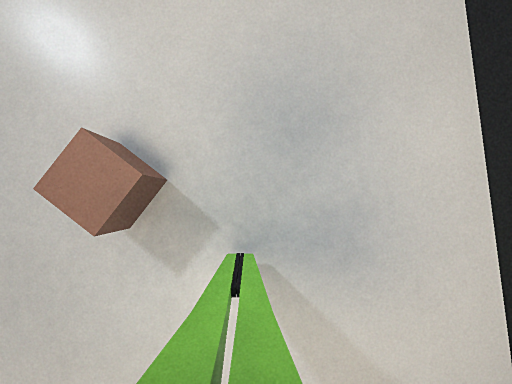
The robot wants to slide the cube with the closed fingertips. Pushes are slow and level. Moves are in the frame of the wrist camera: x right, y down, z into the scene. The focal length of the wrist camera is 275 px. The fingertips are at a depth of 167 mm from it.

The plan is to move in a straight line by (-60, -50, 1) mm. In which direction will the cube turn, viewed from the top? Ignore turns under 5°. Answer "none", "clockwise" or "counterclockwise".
counterclockwise
